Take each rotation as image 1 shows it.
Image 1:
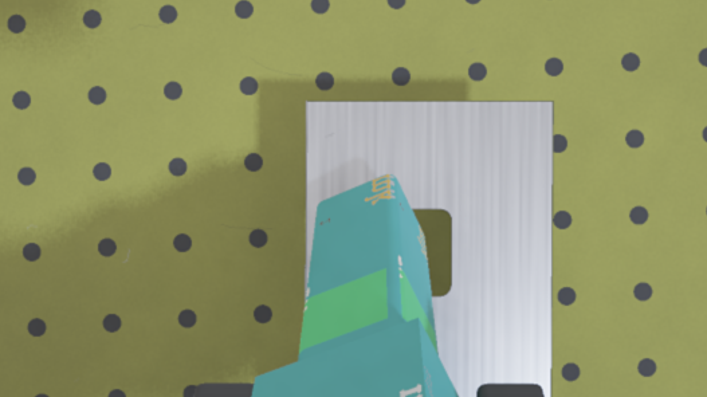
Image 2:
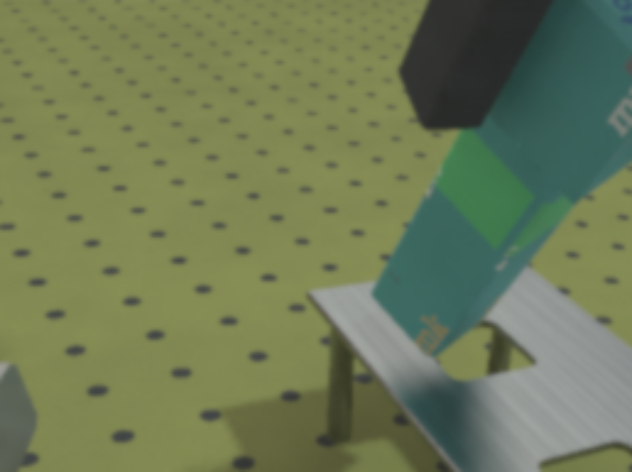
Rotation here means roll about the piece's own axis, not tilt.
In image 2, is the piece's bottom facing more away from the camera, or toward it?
Away
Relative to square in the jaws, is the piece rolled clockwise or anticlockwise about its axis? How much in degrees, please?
24° anticlockwise
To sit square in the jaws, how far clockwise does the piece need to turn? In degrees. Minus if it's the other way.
24
